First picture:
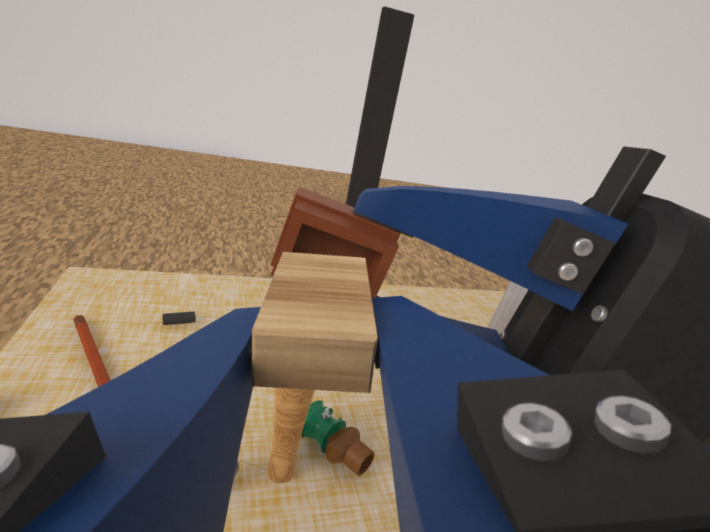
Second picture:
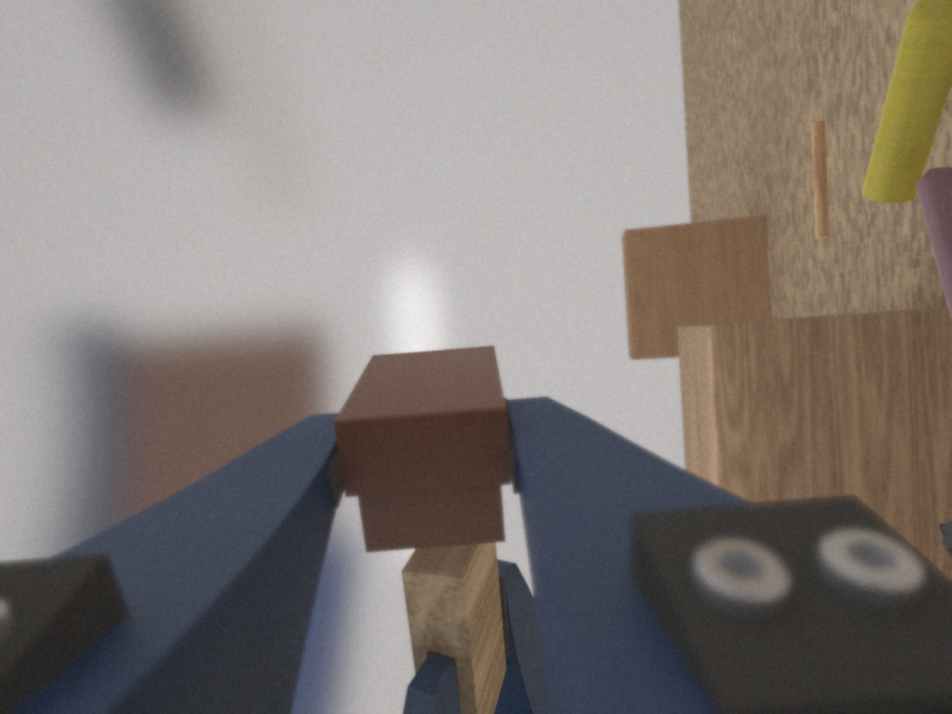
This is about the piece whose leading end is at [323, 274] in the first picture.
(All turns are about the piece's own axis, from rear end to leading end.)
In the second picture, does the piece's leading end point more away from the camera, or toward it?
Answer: Toward
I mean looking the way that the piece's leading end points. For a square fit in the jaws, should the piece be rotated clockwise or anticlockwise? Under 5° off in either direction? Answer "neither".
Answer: Anticlockwise
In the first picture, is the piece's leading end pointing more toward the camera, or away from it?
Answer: Away
